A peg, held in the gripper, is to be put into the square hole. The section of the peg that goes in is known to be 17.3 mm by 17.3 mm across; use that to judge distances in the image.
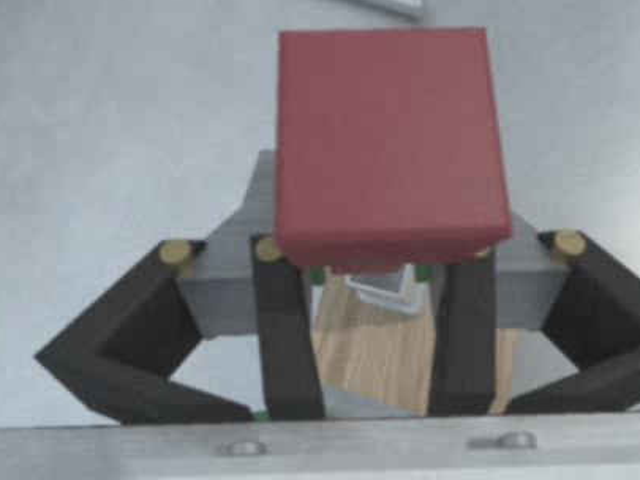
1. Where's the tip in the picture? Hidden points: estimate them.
x=362, y=242
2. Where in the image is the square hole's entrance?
x=380, y=261
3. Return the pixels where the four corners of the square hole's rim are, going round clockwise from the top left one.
x=361, y=229, x=411, y=240, x=399, y=294, x=348, y=281
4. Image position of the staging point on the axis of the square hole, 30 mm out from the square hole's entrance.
x=360, y=242
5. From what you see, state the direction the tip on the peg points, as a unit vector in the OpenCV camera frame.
[-0.02, 0.36, 0.93]
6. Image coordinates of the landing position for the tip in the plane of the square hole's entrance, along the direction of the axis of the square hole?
x=382, y=261
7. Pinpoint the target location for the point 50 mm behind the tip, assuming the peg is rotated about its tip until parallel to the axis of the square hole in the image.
x=308, y=191
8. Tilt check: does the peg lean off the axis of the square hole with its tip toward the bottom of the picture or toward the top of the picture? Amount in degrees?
Up, 5°
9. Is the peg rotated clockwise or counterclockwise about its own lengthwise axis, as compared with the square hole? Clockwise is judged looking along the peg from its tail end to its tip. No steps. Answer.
Counterclockwise
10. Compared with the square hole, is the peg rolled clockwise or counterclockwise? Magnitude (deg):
Counterclockwise, 17°
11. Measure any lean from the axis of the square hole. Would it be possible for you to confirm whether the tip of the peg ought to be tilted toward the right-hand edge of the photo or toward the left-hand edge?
It ought to be tilted toward the right-hand edge.
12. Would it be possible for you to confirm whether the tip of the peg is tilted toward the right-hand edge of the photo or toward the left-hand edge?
It is tilted toward the left-hand edge.
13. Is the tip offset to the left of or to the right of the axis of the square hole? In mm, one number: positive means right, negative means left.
+1
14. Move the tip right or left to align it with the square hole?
Left
